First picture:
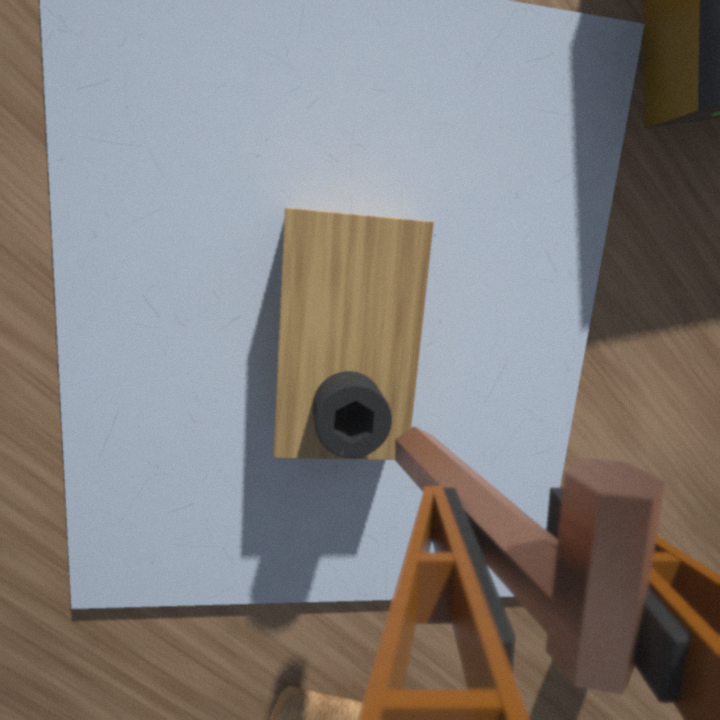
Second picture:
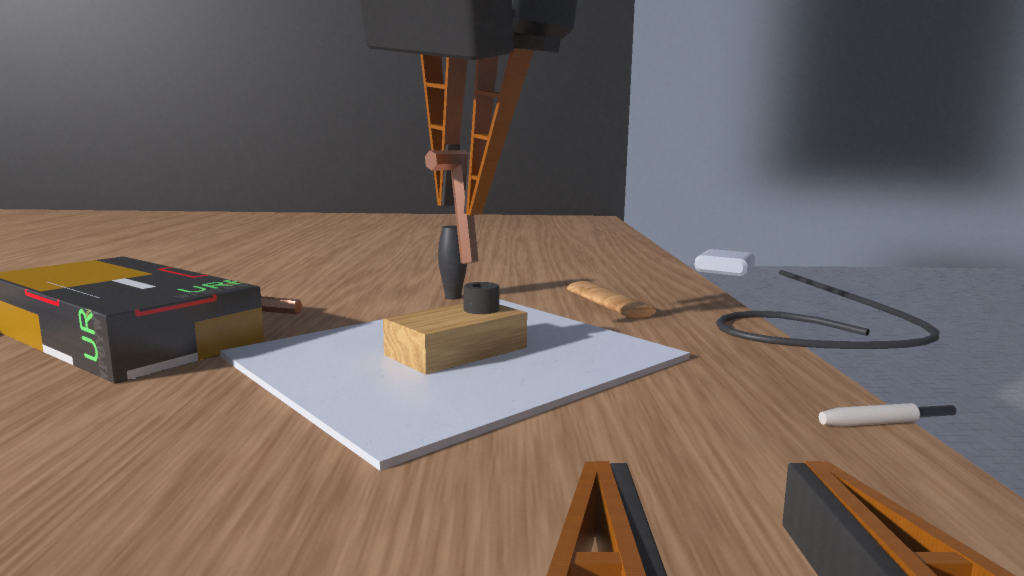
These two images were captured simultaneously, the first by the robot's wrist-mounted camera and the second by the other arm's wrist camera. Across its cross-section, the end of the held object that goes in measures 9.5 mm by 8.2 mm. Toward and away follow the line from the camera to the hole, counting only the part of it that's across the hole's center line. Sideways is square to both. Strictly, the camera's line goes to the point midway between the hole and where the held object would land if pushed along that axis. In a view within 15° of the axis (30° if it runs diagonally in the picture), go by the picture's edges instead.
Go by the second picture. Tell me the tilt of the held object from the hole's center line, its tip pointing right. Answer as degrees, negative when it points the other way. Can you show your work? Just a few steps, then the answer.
Tip at x=469, y=262
50 mm back along its center line: x=459, y=162
If it were straight, that would be at x=469, y=161
The difference has a component of 10.6 px left
At about 2.05 px/mm, that's 10.6 / 2.05 = 5.2 mm
Its back end leans asin(5.2 / 50) = 6° that way, so its tip points right
Final answer: 6

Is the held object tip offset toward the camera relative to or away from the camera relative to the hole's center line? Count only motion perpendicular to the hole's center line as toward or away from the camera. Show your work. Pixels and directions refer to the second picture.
The second picture: tip at x=469, y=262, hole at x=481, y=285
The first picture: tip at x=412, y=446, hole at x=354, y=422
Let g be the gap along the axis, d the offset away from the second picture's camera, and s the offset to the right in the second picture
s ≈ -5.8 mm
In the second picture it looks 11.3 mm out along the axis: 0.98 g + 0.22 d = 11.3
In the first picture it looks 8.9 mm out along the axis: 0.36 g + 0.82 d + 0.43 s = 8.9
Solving: g = 9.3 mm, d = 9.8 mm
Final answer: Away

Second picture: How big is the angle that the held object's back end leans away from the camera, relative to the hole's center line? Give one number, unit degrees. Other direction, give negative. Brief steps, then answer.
If it were straight, the held object would be seen about 80° from end-on
It's seen about 87° from end-on
Its back end leans 87 - 80 = 7° away from the camera, so its tip points toward the camera
Final answer: 7
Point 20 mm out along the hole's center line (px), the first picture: x=367, y=459
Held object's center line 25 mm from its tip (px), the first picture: x=473, y=506
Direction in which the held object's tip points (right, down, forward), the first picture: [-0.30, -0.22, 0.93]
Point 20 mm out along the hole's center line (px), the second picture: x=481, y=245
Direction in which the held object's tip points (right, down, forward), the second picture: [0.10, 0.99, 0.10]
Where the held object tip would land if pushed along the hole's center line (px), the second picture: x=469, y=281
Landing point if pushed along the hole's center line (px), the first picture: x=402, y=430

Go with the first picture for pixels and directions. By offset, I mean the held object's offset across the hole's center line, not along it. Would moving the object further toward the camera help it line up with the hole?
Yes

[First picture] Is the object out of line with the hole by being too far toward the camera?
No
